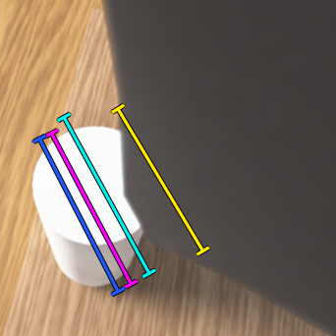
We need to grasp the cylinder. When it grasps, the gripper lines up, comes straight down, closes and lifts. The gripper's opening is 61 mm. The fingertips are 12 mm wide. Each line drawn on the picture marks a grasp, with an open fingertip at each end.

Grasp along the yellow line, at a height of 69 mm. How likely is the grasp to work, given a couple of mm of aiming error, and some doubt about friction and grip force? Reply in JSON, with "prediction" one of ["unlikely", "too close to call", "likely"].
{"prediction": "unlikely"}
